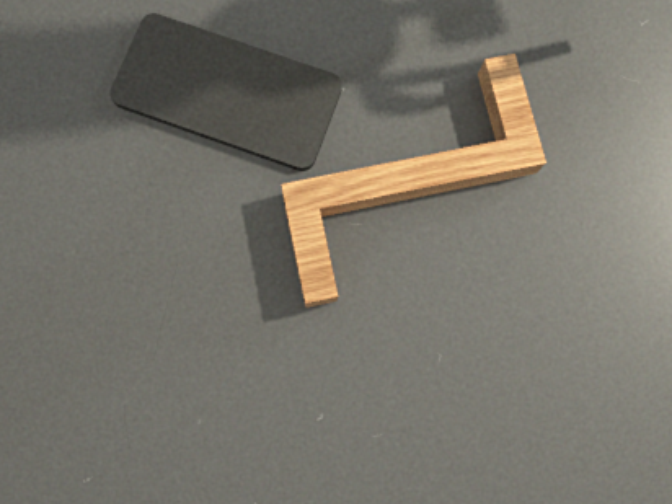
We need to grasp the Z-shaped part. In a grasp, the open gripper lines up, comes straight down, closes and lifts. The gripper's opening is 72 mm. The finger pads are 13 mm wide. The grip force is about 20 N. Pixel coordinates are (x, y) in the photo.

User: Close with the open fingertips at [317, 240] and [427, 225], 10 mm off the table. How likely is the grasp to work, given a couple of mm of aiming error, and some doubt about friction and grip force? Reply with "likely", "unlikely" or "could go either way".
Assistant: unlikely
